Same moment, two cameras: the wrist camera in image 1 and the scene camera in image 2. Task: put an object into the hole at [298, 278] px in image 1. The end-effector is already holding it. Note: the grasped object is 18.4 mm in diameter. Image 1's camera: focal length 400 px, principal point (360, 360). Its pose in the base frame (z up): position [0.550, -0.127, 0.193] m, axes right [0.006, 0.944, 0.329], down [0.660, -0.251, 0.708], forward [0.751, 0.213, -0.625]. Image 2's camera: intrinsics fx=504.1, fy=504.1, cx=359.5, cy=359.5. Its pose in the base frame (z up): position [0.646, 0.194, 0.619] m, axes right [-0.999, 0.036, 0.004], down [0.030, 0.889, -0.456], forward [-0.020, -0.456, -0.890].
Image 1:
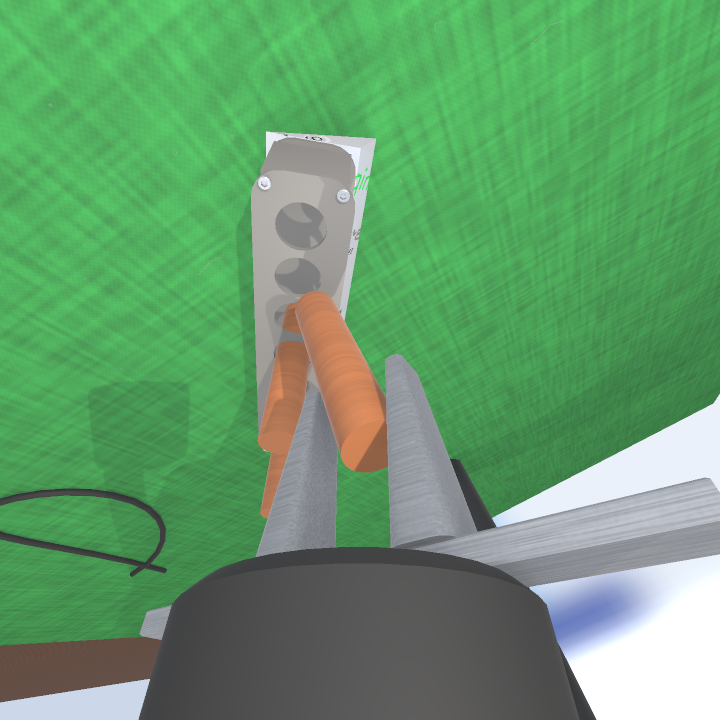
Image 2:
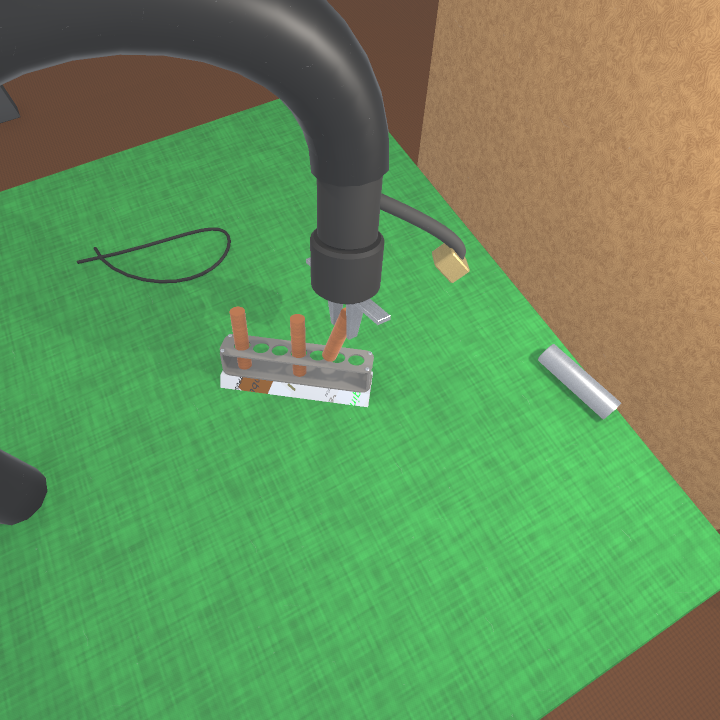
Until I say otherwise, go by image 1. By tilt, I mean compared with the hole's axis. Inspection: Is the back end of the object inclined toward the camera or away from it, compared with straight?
The back end is inclined 17° toward the camera.
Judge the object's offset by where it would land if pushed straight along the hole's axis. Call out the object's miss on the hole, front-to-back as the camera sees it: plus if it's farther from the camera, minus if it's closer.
+8.0 mm
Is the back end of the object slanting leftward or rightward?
It slants rightward.
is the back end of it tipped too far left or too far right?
right
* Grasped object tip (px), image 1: (315, 310)
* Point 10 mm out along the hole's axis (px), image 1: (295, 291)
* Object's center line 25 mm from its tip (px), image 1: (326, 335)
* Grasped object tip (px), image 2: (329, 355)
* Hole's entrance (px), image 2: (337, 357)
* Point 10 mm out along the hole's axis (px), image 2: (337, 351)
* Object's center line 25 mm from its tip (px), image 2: (334, 345)
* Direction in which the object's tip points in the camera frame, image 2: [-0.28, 0.49, 0.82]
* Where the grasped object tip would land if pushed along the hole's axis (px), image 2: (329, 361)
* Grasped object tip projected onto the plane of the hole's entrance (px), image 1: (317, 296)
